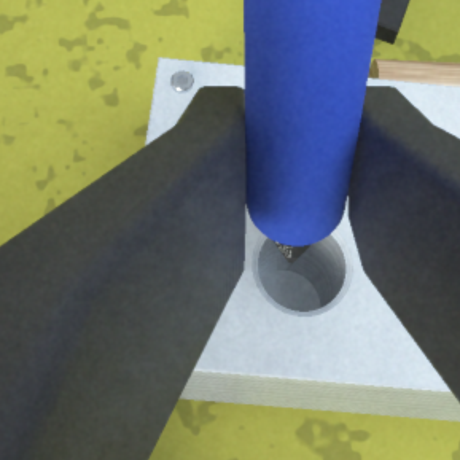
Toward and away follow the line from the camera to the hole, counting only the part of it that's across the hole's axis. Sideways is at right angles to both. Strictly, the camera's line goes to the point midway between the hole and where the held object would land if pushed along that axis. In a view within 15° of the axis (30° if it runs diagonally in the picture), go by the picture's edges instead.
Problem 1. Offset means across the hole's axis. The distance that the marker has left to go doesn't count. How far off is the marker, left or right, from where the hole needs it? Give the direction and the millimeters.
2.3 mm left
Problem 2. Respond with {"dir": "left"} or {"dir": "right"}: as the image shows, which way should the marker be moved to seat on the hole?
{"dir": "right"}
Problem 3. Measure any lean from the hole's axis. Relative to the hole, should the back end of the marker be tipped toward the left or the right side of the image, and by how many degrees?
Toward the right side, 7.3 degrees
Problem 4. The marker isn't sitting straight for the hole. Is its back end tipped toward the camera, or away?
Away
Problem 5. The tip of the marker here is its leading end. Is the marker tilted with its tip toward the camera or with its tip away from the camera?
It's tilted 6.9° with its tip toward the camera.
